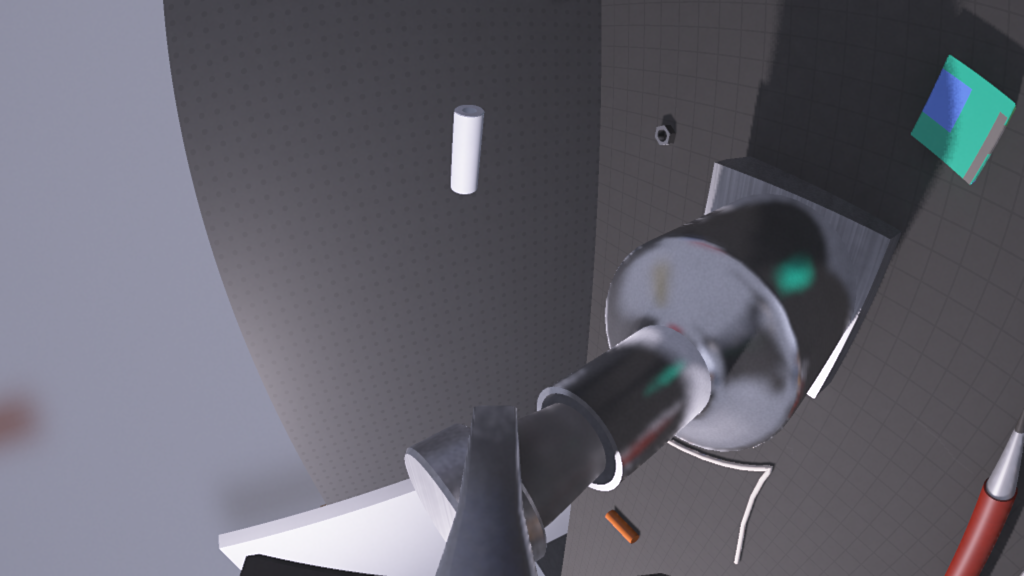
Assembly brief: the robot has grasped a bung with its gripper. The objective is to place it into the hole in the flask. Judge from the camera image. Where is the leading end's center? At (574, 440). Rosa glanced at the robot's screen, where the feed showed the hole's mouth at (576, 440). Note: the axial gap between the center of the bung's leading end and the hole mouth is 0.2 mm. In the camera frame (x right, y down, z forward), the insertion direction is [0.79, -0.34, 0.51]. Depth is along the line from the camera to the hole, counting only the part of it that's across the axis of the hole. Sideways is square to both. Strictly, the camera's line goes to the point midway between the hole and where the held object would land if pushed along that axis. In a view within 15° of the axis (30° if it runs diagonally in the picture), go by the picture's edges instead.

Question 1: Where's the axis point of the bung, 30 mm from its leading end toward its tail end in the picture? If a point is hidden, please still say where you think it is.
(467, 509)

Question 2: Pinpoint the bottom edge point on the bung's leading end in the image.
(599, 474)

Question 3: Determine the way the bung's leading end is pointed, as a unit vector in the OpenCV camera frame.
[0.79, -0.34, 0.51]

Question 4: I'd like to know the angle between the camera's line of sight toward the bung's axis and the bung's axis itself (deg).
62°

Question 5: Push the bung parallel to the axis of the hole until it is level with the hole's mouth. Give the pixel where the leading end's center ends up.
(575, 440)

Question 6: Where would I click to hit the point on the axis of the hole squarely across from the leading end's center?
(575, 441)

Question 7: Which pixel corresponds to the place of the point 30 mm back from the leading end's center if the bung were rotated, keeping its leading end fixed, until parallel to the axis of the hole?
(467, 509)
